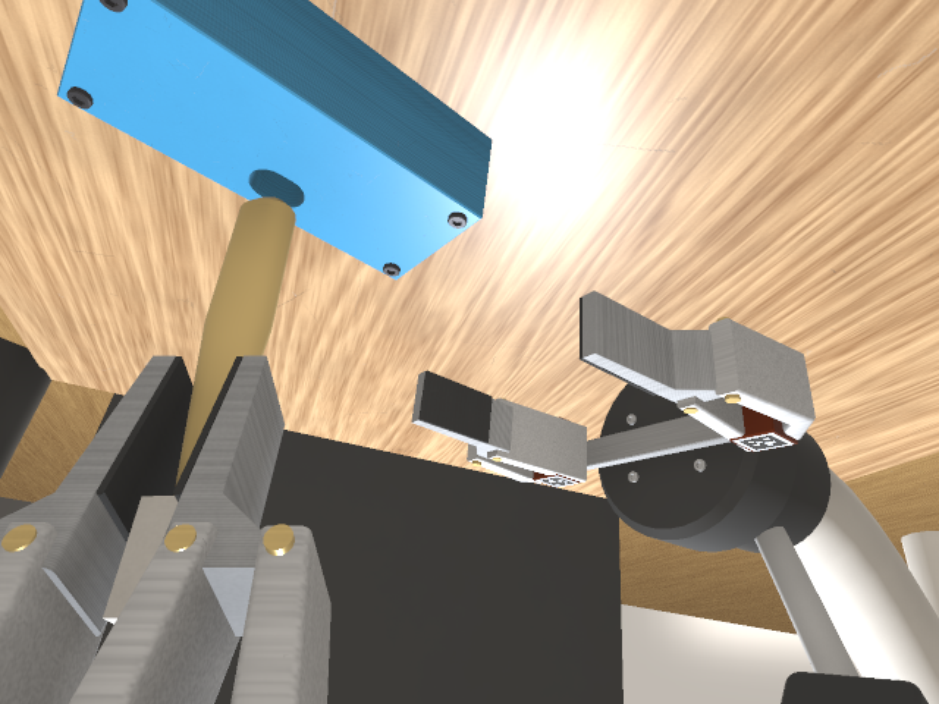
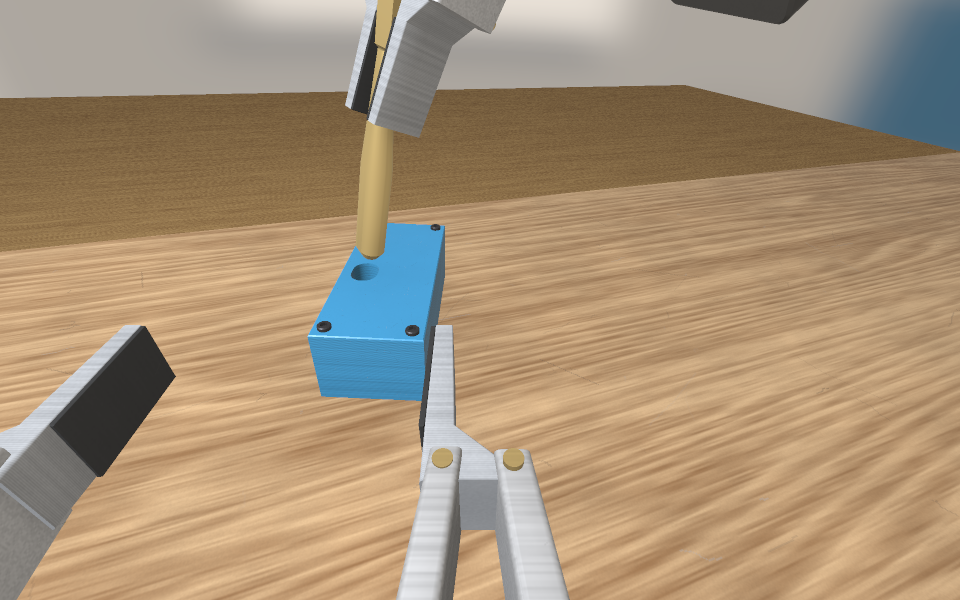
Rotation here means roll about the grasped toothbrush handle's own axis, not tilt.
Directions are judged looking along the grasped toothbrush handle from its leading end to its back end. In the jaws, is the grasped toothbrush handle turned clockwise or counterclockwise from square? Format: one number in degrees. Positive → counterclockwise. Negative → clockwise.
0
